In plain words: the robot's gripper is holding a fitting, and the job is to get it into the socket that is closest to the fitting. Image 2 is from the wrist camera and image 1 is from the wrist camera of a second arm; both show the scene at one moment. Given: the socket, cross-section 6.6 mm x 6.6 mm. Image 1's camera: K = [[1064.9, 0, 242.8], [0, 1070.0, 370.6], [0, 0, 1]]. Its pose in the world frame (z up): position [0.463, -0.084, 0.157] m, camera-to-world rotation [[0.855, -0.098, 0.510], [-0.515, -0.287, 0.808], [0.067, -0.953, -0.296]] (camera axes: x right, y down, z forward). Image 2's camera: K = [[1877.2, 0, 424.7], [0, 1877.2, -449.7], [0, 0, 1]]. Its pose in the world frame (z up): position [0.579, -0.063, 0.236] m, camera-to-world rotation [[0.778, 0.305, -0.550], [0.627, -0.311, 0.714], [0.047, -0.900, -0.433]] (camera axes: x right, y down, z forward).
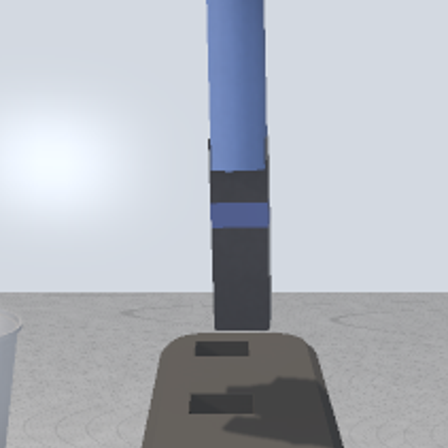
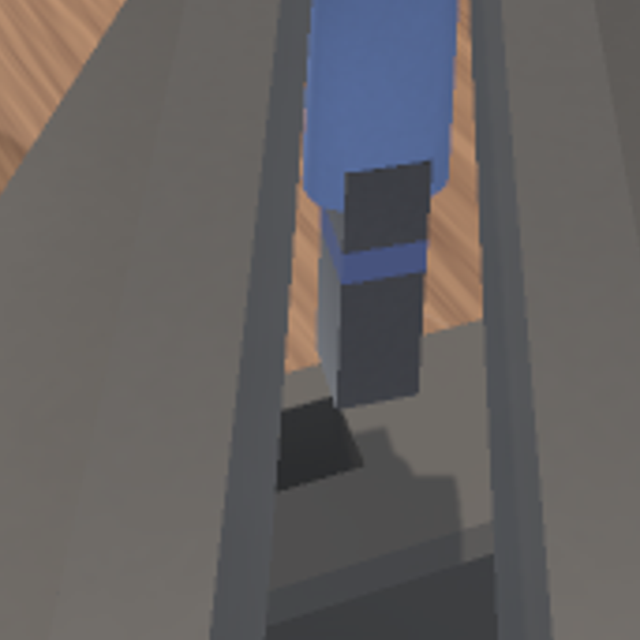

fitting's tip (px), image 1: (243, 324)
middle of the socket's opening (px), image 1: (221, 402)
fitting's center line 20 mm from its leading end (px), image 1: (239, 132)
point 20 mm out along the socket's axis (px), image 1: (220, 213)
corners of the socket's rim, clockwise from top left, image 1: (191, 393), (252, 392), (253, 413), (189, 413)
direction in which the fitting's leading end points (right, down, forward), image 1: [0.02, 0.96, 0.26]
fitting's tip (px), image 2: (366, 373)
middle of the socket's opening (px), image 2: (306, 442)
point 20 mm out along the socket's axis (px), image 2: (306, 220)
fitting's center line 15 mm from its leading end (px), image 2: (374, 196)
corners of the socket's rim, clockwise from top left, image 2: (248, 419), (335, 395), (365, 465), (275, 492)
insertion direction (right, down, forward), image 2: [-0.02, 0.93, 0.37]
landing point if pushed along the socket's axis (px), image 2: (364, 454)
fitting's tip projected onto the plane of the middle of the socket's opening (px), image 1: (243, 391)

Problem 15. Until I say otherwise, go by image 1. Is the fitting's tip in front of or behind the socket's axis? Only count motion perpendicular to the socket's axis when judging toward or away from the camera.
behind

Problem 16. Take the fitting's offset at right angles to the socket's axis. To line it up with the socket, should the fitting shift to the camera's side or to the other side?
the camera's side

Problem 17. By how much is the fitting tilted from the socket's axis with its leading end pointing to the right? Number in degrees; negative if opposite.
+1.3

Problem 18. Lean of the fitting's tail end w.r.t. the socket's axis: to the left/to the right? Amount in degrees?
1.3° left

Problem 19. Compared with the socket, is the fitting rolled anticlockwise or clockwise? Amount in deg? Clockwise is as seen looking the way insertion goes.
4.3° clockwise

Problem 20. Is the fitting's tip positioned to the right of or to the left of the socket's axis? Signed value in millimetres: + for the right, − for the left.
+2.4

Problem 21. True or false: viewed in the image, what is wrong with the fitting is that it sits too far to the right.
True

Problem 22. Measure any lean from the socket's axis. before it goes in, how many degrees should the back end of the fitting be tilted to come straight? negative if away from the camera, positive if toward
+2.0°

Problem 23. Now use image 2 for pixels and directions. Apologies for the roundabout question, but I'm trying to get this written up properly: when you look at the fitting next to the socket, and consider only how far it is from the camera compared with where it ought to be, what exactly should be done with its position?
Move it farther from the camera
